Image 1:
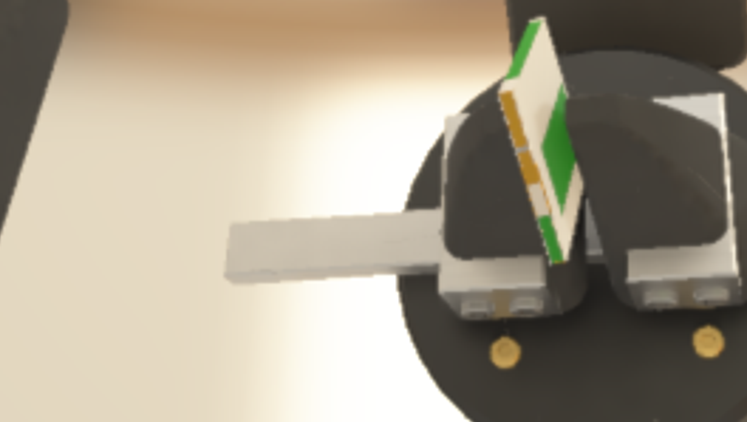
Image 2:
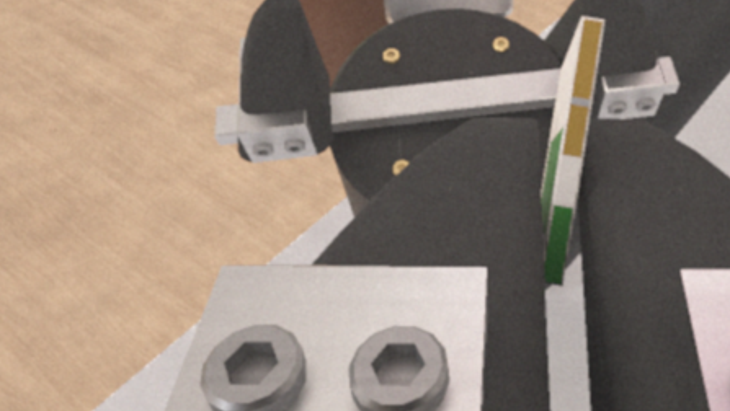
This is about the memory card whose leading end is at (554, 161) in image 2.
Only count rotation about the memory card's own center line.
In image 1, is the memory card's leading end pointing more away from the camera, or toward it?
Toward
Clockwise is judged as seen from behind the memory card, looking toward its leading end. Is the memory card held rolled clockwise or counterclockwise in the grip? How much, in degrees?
Clockwise, 9.0°
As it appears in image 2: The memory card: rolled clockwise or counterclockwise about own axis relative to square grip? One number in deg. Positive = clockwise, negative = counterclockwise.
+9.0
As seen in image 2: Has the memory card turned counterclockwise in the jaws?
No
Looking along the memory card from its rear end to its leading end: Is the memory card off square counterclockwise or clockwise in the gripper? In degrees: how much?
Clockwise, 9.0°
